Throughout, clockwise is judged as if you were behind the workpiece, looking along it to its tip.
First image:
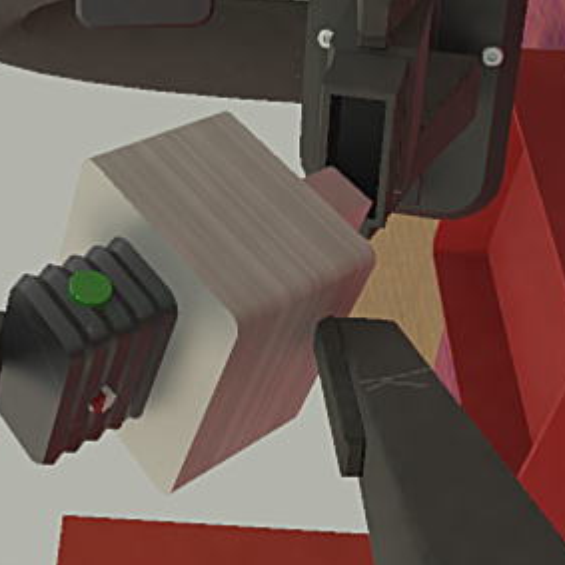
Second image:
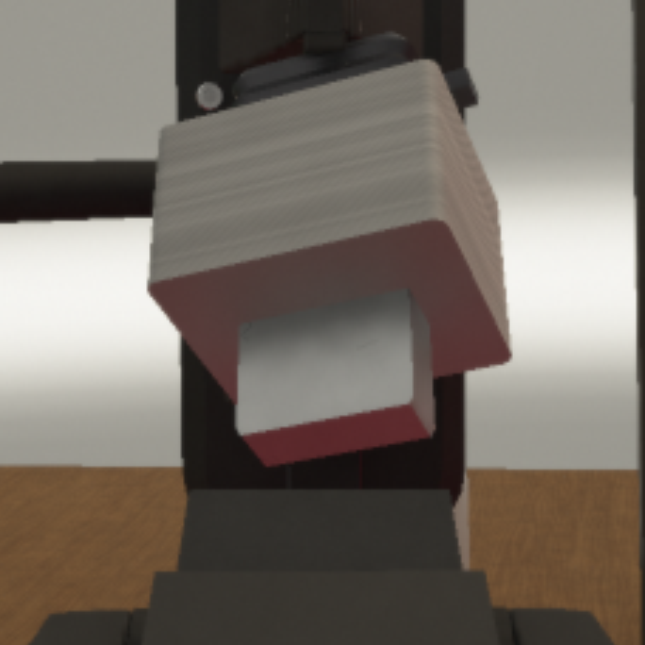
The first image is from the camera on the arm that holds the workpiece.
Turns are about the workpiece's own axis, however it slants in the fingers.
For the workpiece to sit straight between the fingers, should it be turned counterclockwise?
yes
